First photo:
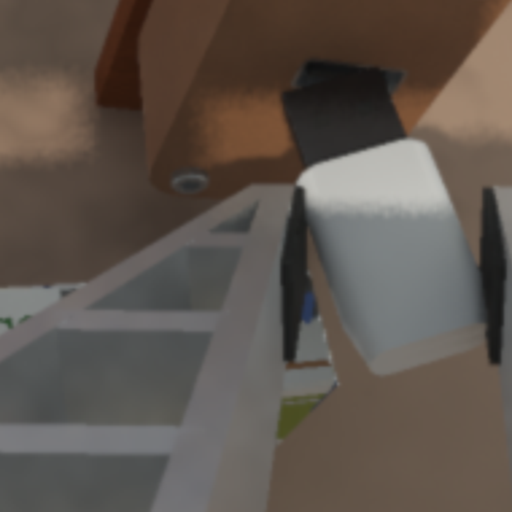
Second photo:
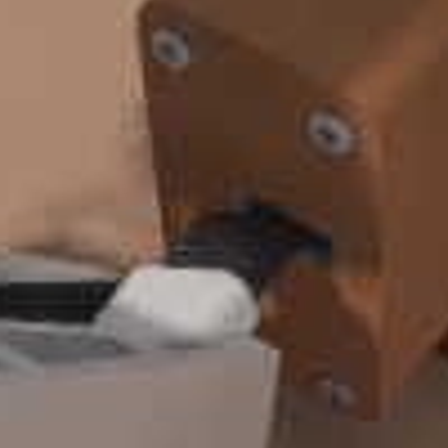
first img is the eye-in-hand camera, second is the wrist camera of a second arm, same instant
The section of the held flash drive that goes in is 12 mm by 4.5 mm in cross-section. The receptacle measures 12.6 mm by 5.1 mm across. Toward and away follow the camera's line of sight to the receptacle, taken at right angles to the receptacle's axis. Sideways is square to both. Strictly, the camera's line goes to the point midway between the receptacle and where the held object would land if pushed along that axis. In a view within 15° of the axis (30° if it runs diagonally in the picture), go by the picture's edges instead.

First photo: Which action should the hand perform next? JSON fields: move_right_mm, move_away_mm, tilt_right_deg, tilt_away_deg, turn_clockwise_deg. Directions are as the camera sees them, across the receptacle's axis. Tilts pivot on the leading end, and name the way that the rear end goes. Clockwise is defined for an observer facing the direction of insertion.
{"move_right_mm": 2.5, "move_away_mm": 1.9, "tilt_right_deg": -10, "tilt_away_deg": 4, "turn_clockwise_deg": 24}

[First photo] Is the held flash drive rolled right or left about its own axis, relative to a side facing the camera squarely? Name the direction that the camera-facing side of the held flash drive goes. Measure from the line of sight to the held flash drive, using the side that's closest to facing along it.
right

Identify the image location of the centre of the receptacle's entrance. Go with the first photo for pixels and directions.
(349, 78)

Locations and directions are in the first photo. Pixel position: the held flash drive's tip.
(330, 89)

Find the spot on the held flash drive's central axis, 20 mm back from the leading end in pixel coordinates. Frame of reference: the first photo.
(383, 226)

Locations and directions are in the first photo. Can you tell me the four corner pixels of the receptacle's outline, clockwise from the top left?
(308, 60), (405, 72), (388, 95), (293, 84)

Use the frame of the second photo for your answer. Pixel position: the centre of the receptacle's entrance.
(286, 228)

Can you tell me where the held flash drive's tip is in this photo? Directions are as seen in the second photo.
(250, 227)

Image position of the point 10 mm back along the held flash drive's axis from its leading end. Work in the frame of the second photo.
(206, 283)

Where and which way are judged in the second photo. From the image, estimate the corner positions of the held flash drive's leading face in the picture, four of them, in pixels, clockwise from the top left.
(200, 208), (288, 212), (301, 245), (214, 241)

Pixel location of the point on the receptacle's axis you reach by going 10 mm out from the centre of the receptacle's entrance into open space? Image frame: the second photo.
(233, 288)

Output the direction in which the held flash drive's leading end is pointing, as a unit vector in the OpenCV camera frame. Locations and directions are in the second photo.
[0.44, -0.71, 0.55]

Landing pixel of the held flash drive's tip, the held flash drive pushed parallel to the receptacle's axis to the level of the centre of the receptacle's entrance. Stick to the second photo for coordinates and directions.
(263, 212)

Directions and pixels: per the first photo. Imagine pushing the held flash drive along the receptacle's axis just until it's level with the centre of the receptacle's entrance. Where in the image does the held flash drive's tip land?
(328, 72)
